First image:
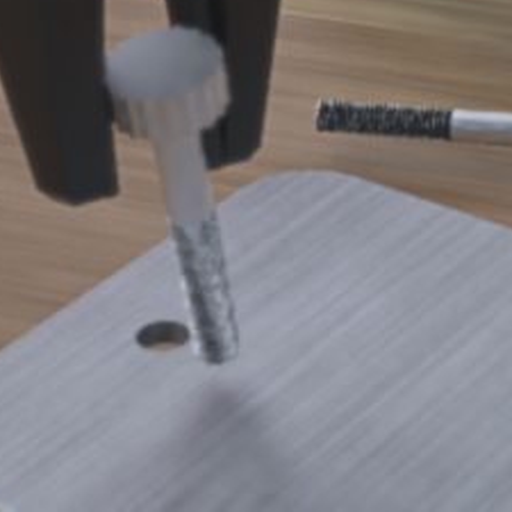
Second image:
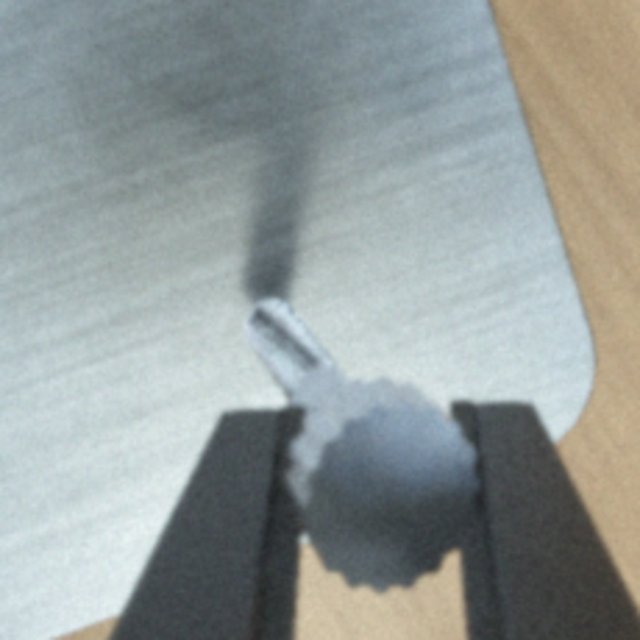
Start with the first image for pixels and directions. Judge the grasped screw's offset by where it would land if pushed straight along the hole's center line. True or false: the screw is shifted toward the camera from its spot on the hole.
True
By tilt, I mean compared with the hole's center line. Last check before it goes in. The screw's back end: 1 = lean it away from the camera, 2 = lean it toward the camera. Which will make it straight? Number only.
1
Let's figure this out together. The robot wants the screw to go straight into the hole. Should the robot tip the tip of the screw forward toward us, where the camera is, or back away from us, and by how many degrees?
Forward toward us, 10 degrees.
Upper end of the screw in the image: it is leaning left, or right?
left
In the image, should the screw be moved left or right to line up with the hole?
Left
